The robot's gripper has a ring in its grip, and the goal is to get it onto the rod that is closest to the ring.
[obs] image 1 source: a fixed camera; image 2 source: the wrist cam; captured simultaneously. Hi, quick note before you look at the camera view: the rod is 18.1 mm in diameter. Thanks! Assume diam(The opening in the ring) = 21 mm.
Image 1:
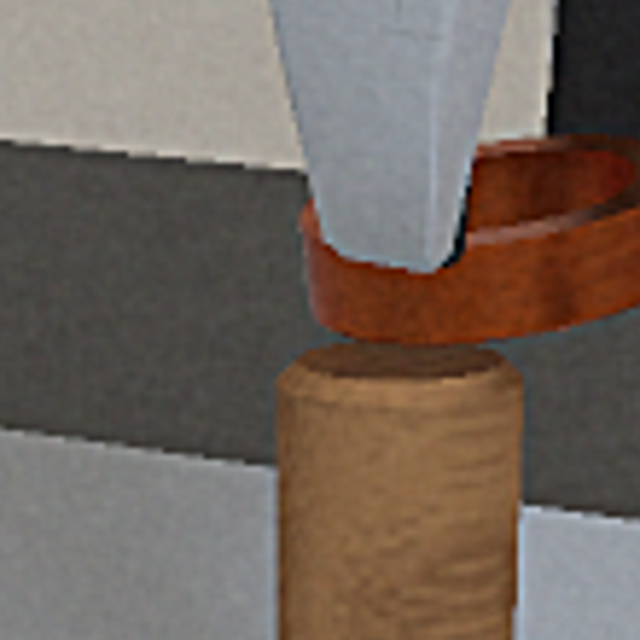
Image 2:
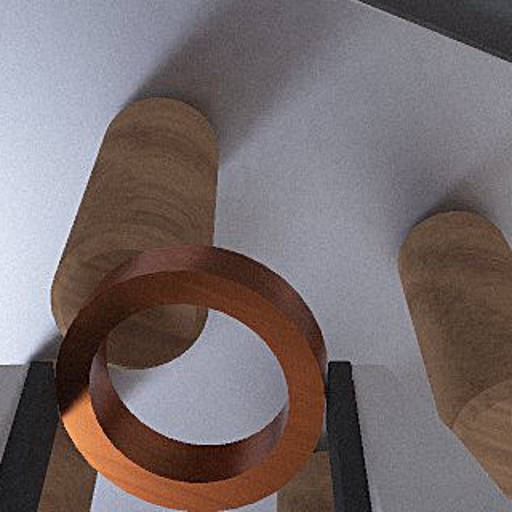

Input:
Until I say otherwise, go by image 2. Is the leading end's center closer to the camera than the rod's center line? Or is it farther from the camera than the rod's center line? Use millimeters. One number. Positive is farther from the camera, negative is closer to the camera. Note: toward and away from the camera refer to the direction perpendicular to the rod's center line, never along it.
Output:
2.9
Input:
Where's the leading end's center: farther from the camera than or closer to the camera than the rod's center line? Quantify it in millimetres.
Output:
farther, 2.9 mm
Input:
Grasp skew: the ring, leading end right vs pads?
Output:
yes
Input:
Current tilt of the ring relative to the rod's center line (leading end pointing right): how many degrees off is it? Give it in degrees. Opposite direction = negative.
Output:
8
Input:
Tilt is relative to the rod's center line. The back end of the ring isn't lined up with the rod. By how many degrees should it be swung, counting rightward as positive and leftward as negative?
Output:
+8°
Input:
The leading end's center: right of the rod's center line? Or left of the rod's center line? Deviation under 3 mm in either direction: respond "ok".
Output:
right
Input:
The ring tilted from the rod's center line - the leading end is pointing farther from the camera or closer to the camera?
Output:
farther
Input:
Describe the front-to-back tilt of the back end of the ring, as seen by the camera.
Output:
Leaning toward the camera
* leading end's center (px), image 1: (502, 285)
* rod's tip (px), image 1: (400, 359)
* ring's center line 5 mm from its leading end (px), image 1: (495, 216)
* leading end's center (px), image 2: (199, 362)
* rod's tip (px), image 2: (128, 309)
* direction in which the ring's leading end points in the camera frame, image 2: [0.13, -0.29, 0.95]
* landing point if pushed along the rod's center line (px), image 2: (200, 340)
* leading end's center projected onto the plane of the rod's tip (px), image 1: (500, 344)
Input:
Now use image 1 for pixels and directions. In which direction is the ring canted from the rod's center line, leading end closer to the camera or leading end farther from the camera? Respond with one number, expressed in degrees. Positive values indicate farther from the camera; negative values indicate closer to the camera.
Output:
5
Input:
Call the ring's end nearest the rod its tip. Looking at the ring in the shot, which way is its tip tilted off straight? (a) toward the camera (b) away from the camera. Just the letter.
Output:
b
